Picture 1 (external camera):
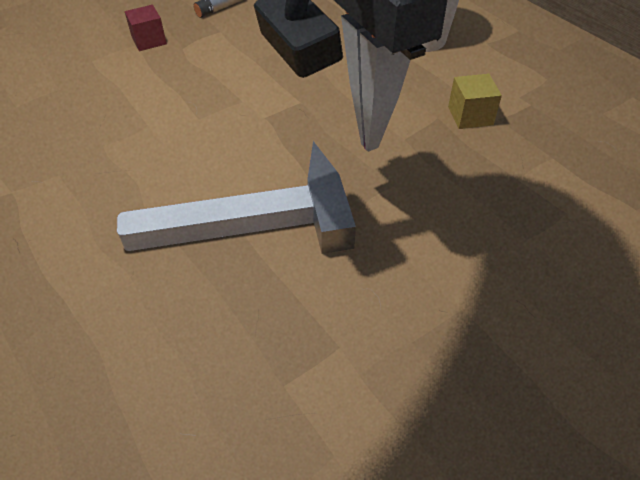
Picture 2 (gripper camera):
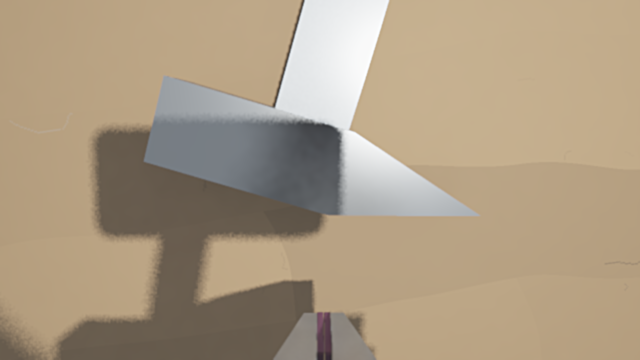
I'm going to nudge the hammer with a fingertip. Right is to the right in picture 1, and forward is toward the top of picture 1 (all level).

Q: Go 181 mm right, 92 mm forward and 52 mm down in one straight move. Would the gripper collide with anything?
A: Yes
